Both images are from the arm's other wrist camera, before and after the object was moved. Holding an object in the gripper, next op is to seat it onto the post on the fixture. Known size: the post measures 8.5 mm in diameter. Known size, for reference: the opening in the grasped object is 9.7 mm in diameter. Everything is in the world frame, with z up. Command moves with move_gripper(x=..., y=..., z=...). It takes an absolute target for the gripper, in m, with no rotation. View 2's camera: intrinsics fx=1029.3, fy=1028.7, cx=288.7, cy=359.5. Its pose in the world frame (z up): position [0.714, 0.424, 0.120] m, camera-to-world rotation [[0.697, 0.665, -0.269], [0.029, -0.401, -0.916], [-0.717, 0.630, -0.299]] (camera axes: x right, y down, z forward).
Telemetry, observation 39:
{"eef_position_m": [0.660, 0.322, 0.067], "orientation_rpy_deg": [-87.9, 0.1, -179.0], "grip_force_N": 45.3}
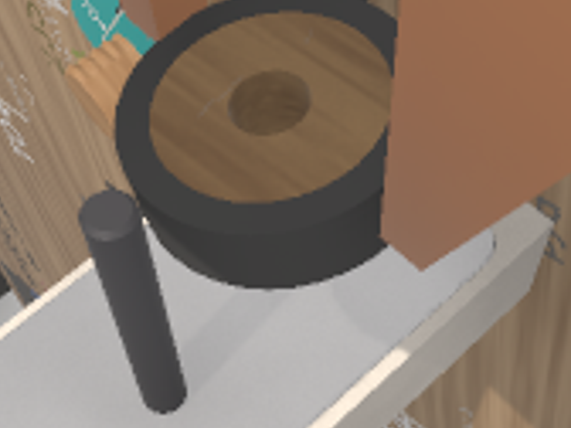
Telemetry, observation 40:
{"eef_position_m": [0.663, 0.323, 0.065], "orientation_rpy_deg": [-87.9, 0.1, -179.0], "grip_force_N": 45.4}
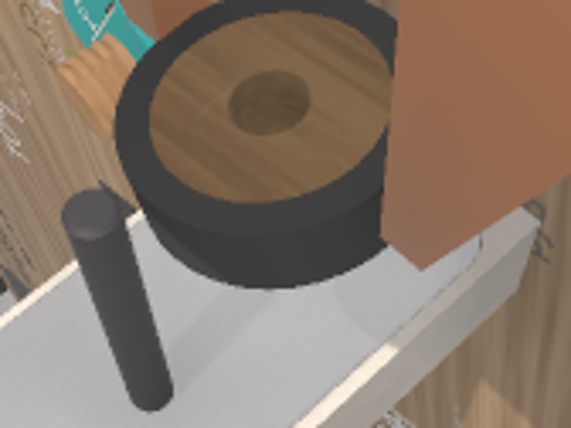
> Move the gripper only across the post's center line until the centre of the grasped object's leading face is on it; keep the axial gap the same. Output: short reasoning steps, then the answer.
Now at [0.663, 0.323, 0.065]
Move by [-0.022, -0.002, 0.017]
x: 0.663 - 0.022 = 0.641
y: 0.323 - 0.002 = 0.321
z: 0.065 + 0.017 = 0.082
=> move_gripper(x=0.641, y=0.321, z=0.082)

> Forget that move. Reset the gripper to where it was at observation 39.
move_gripper(x=0.660, y=0.322, z=0.067)

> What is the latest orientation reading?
[-87.9, 0.1, -179.0]
